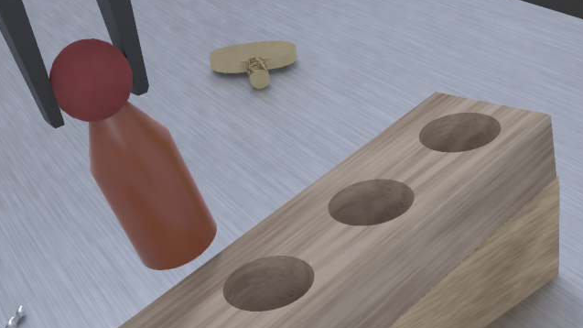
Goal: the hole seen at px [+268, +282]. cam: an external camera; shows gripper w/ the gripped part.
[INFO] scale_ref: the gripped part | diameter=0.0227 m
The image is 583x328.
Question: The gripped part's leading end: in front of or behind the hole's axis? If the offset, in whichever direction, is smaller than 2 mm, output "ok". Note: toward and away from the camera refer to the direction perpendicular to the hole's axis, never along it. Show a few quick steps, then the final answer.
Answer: Leading end at (178, 242), hole at (268, 282)
Gap along the axis ≈ 3.8 mm
Pushed straight in, it lands at (182, 253)
Its miss has a component of 50.2 px away from the viewer
Scale that way ≈ 2.09 px/mm
Offset = 50.2 / 2.09 = 24.0 mm
Answer: behind

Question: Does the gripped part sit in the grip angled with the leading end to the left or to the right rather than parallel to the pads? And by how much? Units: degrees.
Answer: right, 11 deg

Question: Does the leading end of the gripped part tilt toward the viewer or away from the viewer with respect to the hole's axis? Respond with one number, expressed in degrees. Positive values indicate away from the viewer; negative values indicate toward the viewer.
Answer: 3

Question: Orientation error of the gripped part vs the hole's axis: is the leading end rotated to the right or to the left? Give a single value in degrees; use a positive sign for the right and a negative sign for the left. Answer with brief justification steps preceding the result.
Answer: Leading end at (178, 242)
50 mm back along its center line: (98, 93)
If it were straight, that would be at (131, 76)
The difference has a component of 36.1 px to the left
At about 4.03 px/mm, that's 36.1 / 4.03 = 9.0 mm
Its back end leans asin(9.0 / 50) = 10° that way, so its leading end points to the right
Answer: 10

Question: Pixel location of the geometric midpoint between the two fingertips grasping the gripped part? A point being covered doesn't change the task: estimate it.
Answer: (98, 108)

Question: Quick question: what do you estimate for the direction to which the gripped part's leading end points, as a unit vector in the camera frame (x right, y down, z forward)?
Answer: [0.39, 0.77, 0.51]

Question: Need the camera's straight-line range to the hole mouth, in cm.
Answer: 28.7 cm

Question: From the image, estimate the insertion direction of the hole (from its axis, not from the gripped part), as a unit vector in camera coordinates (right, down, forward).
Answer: [0.22, 0.86, 0.47]

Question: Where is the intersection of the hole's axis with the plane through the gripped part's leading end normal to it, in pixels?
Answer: (265, 270)
